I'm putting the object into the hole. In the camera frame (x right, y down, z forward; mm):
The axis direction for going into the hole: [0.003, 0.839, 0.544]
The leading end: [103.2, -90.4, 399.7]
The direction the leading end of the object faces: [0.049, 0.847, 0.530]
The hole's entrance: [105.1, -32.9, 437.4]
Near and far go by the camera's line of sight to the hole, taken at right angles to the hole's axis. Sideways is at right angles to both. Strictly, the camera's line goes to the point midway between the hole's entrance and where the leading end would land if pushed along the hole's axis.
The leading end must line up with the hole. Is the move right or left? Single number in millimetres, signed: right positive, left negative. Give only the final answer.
2

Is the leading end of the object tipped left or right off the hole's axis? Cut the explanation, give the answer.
right

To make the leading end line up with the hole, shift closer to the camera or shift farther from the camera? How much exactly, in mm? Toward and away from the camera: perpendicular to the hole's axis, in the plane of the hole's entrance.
1 mm farther
